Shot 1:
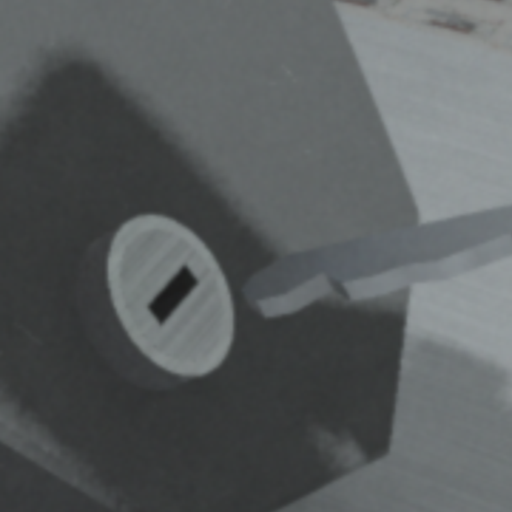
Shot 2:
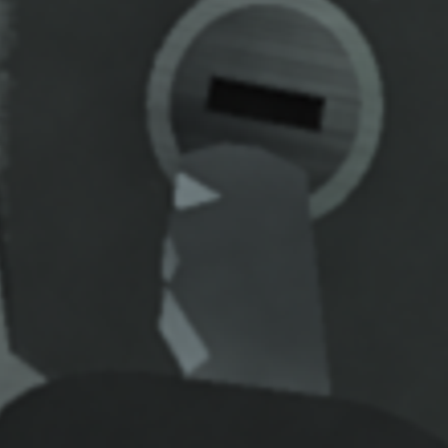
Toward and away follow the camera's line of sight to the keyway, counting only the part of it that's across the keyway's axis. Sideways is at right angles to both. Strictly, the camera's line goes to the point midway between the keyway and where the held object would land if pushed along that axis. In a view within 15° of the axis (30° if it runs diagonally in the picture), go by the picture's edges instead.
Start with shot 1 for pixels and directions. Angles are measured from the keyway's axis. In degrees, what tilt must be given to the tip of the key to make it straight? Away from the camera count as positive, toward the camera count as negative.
+2°
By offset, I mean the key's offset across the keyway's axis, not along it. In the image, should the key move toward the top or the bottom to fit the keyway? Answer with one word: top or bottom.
top
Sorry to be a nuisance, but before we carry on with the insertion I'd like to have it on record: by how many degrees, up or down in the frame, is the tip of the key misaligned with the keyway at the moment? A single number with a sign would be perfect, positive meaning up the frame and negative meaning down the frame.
+9°
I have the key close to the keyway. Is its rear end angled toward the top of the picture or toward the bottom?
Bottom
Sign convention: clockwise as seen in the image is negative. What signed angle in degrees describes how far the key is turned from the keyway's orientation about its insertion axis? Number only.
4
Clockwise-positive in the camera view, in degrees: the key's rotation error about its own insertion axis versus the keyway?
-4°
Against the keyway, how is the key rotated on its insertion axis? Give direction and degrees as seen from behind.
Anticlockwise 4°
